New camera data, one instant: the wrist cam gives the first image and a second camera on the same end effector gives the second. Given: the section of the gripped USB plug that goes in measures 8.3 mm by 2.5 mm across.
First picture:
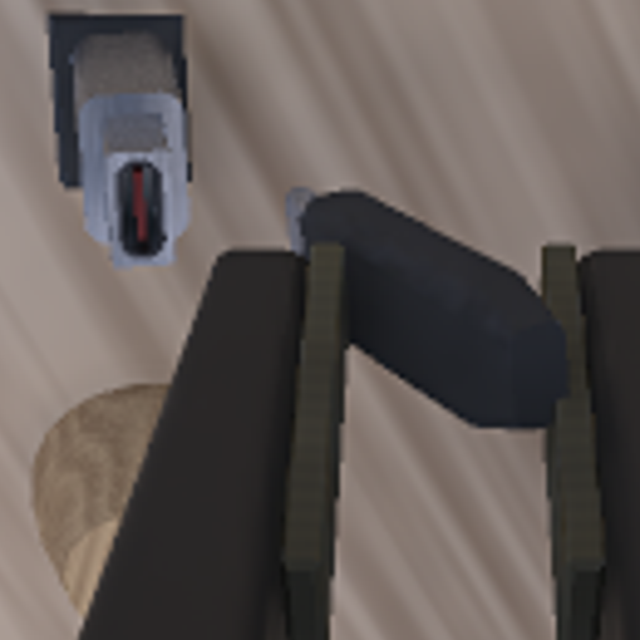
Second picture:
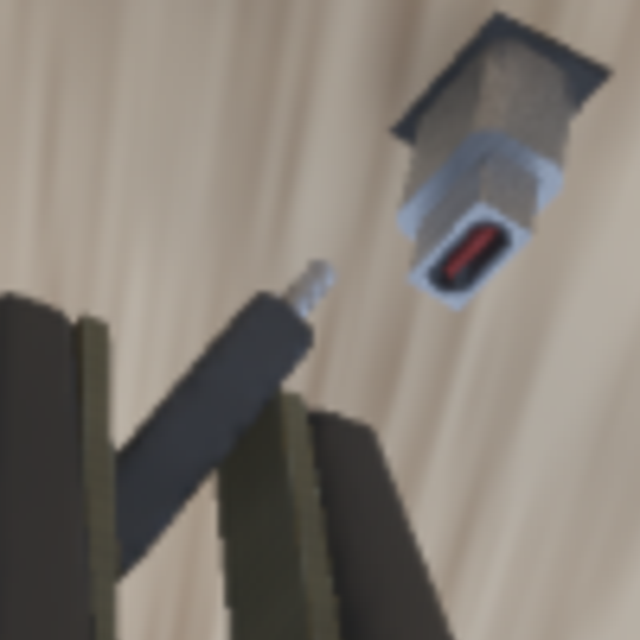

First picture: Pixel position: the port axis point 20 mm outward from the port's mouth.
[160, 328]
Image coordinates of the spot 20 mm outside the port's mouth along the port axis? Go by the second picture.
[440, 420]
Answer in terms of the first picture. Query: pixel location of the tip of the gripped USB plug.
[301, 232]
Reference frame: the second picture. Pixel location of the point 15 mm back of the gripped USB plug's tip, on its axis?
[213, 401]
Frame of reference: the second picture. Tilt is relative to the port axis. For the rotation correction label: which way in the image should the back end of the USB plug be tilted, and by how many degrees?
Right, 19°
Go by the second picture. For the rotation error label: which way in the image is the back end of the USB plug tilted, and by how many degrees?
Left, 19°
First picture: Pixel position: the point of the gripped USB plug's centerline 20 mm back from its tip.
[414, 302]
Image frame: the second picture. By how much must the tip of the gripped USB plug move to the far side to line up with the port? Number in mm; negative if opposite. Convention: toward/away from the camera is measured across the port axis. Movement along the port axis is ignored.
2.7
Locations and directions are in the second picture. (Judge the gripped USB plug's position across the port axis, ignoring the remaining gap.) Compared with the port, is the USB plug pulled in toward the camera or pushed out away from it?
Pulled in
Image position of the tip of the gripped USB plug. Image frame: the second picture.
[309, 286]
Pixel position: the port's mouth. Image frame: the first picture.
[140, 210]
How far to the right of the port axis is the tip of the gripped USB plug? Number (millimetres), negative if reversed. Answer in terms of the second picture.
-12.6
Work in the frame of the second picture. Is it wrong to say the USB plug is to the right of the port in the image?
Yes
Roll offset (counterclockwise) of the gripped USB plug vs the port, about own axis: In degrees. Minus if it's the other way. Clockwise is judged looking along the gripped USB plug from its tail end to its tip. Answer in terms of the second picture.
1
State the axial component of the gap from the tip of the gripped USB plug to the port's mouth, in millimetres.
11.2
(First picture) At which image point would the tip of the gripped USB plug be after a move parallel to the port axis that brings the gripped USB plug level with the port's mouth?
[281, 172]
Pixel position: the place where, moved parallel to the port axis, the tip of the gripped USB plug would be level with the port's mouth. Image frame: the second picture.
[332, 202]
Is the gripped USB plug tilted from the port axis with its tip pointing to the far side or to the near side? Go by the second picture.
near side
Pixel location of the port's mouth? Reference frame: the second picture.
[469, 257]
